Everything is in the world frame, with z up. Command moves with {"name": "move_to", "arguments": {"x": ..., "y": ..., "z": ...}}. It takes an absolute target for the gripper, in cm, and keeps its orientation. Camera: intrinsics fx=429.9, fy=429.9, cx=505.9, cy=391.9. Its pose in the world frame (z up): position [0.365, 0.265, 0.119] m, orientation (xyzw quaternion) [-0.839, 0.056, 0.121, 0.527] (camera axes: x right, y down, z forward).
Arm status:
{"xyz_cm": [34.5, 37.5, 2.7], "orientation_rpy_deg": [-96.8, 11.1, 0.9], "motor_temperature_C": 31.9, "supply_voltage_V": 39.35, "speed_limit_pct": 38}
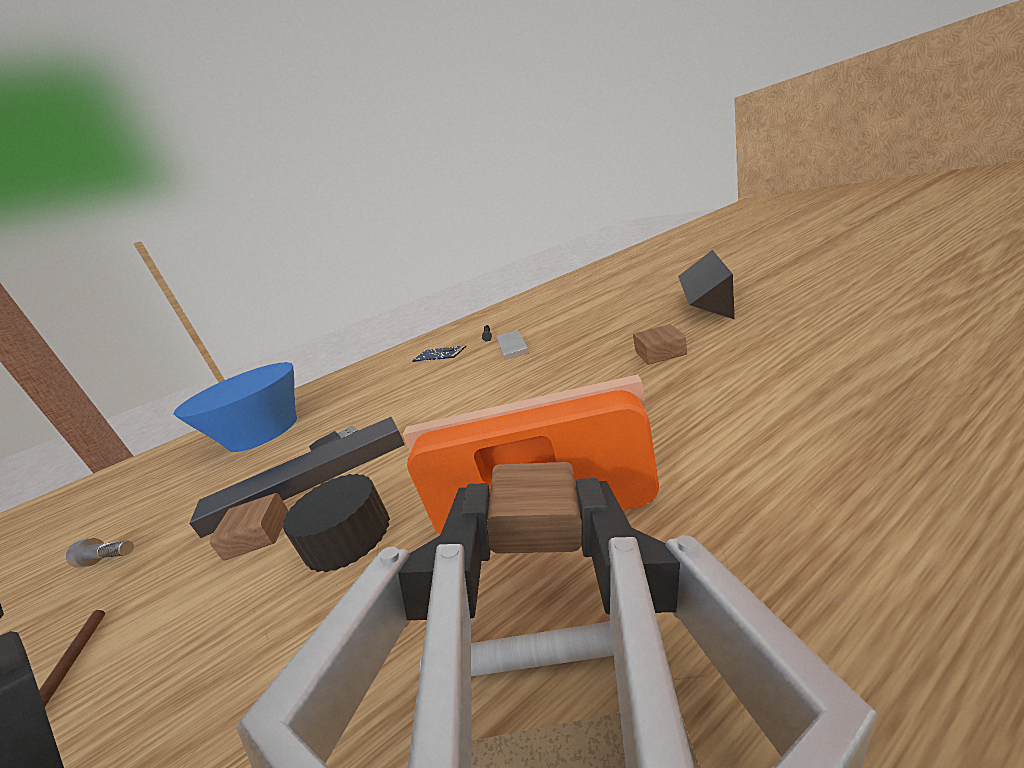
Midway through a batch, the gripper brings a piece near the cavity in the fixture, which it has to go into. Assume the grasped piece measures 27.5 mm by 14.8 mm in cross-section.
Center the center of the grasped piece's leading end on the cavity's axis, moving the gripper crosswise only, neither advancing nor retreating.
{"name": "move_to", "arguments": {"x": 33.9, "y": 37.5, "z": 2.8}}
